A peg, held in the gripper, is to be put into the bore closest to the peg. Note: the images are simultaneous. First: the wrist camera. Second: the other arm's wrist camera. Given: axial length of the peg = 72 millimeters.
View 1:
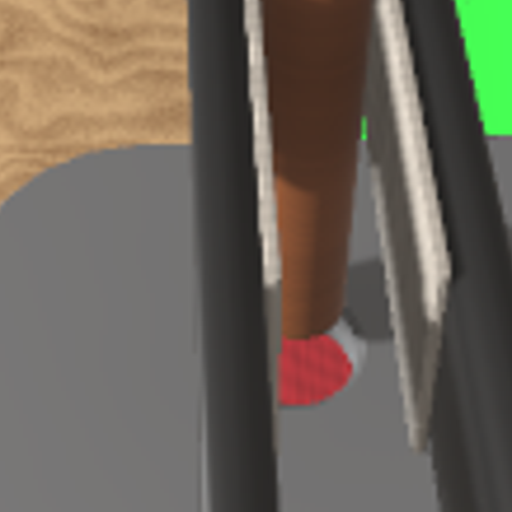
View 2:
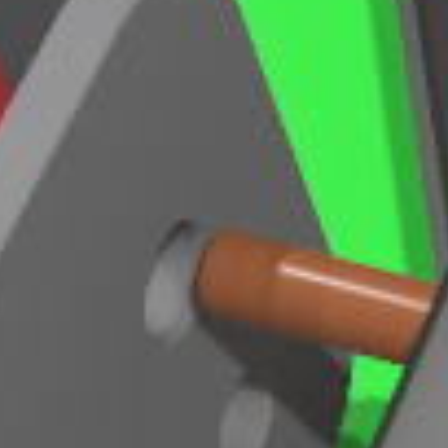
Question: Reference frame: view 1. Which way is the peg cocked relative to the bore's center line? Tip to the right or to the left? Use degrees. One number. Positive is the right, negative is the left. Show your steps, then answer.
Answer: Tip at (295, 305)
30 mm back along its center line: (307, 104)
If it were straight, that would be at (303, 105)
The difference has a component of 4.3 px to the right
At about 11.61 px/mm, that's 4.3 / 11.61 = 0.4 mm
Its rear end leans asin(0.4 / 30) = 1° that way, so its tip points to the left
Answer: -1

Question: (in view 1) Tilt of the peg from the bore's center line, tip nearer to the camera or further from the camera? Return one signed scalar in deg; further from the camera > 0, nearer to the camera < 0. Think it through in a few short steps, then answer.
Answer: If it were straight, the peg would be seen about 34° from end-on
It's seen about 34° from end-on
Its rear end leans 34 - 34 = 0°
Answer: 0

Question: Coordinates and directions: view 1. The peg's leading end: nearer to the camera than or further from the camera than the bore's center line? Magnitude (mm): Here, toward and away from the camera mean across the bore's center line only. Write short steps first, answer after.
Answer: View 1: tip at (295, 305), bore at (294, 343)
View 2: tip at (209, 268), bore at (177, 283)
Let g be the gap along the axis, d the offset away from view 1's camera, and s the offset to the right in view 1
s ≈ 0.0 mm
In view 1 it looks 3.7 mm out along the axis: 0.54 g + 0.84 d = 3.7
In view 2 it looks 2.8 mm out along the axis: 0.91 g + 0.22 d + 0.34 s = 2.8
Solving: g = 2.4 mm, d = 2.9 mm
Answer: Further, 2.9 mm
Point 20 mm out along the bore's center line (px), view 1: (298, 219)
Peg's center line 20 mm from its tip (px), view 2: (384, 315)
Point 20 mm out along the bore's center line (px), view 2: (352, 329)
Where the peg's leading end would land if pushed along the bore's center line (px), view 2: (189, 263)
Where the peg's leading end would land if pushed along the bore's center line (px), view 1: (295, 318)
